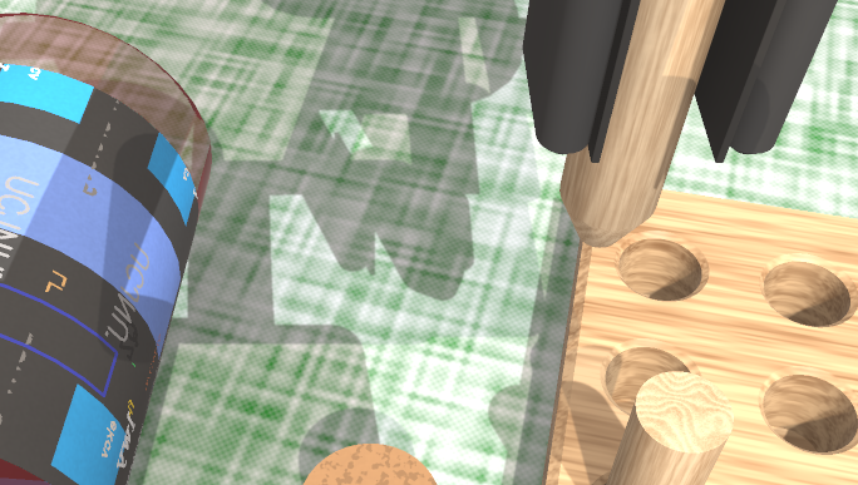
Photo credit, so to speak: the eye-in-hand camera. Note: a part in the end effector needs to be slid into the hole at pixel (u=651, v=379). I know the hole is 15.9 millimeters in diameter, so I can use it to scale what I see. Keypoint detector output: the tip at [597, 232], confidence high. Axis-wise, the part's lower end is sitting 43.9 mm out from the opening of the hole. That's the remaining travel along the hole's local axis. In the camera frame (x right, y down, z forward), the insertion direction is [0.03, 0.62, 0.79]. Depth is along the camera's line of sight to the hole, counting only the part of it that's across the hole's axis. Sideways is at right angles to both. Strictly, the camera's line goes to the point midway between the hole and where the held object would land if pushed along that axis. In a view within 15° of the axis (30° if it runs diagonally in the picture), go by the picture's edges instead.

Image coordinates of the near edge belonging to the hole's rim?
[642, 414]

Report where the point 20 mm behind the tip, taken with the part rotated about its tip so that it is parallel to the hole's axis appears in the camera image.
[622, 125]

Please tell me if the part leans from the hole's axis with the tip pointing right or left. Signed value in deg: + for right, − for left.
-1

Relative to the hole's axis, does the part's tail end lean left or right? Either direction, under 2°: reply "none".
none

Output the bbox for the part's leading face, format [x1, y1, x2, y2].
[577, 217, 618, 247]

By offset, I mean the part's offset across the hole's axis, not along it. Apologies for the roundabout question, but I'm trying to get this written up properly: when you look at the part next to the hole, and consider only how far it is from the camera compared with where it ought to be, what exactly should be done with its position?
Move it farther from the camera

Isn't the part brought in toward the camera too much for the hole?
Yes

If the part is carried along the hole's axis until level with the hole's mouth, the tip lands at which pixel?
[558, 400]

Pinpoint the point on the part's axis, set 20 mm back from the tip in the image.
[626, 125]

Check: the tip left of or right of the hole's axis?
left

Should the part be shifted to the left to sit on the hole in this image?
No

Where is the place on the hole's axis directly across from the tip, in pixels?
[712, 209]
